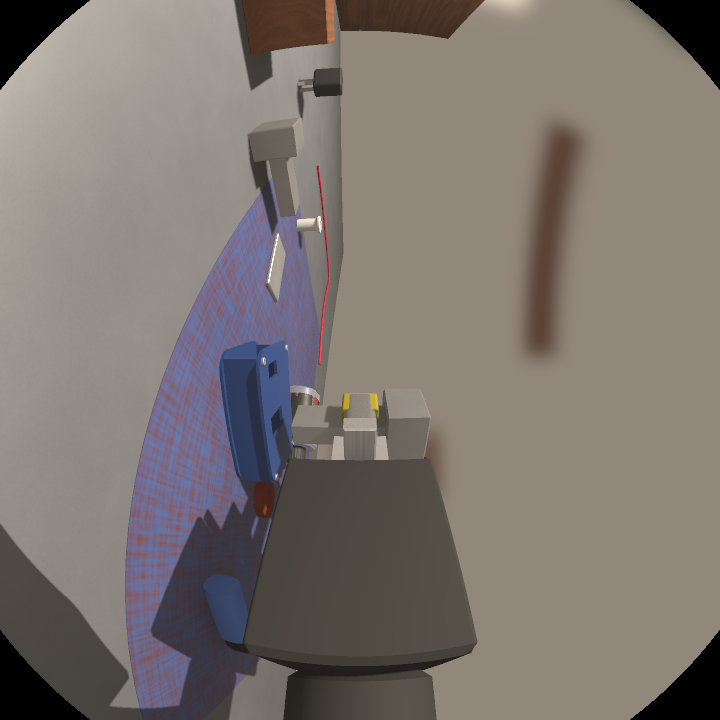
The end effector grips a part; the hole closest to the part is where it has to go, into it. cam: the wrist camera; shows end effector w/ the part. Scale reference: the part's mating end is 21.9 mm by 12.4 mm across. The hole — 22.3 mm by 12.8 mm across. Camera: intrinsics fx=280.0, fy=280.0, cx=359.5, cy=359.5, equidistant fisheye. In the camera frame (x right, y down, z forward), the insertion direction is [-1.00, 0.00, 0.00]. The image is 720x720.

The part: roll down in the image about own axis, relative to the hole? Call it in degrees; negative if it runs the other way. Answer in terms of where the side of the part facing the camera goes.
12
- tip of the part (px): (295, 423)
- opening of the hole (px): (277, 421)
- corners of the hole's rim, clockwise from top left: (281, 404), (283, 423), (273, 439), (270, 418)
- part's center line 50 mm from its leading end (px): (379, 424)
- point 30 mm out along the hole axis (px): (326, 422)
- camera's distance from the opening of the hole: 17.1 cm
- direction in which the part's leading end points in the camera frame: [-1.00, 0.00, 0.00]
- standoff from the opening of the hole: 10.8 mm
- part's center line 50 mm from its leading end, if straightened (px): (379, 424)
